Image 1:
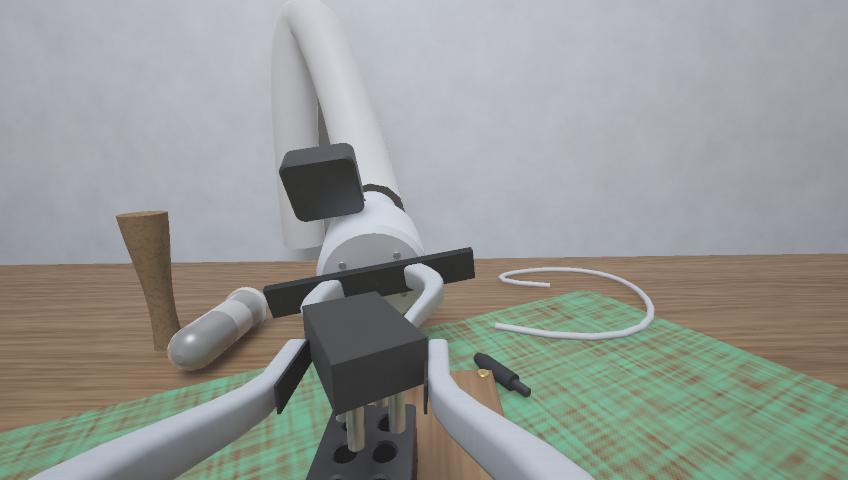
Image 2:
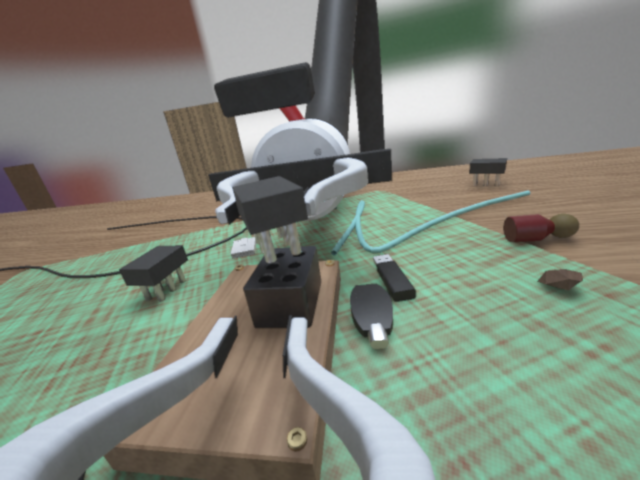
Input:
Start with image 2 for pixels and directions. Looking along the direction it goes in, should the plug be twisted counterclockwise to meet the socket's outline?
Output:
No.

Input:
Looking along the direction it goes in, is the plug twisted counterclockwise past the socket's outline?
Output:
Yes.

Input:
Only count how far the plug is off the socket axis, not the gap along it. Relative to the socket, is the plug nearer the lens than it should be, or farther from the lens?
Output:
Nearer

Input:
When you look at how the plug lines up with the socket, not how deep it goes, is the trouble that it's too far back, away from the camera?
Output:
No

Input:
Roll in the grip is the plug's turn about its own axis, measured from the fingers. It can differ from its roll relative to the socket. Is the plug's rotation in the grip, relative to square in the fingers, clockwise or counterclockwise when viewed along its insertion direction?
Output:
Counterclockwise

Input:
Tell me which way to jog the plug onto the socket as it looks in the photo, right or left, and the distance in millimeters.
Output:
Right, 1.0 millimeters

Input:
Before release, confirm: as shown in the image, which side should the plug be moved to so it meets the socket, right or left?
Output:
Right

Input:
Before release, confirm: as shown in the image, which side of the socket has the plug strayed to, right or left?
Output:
Left
